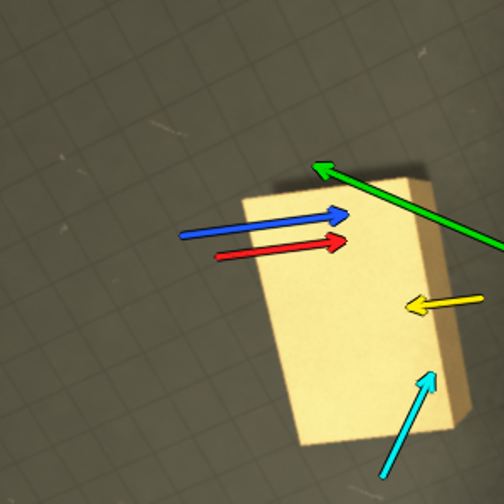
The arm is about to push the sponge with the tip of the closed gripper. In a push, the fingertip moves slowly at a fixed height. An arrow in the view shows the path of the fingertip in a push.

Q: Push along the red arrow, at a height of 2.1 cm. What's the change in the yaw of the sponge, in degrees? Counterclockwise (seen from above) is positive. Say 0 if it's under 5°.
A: -28

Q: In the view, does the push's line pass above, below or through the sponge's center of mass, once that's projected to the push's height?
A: Above it

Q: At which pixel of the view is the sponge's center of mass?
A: (366, 312)

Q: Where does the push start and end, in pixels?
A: From (217, 257) to (342, 240)
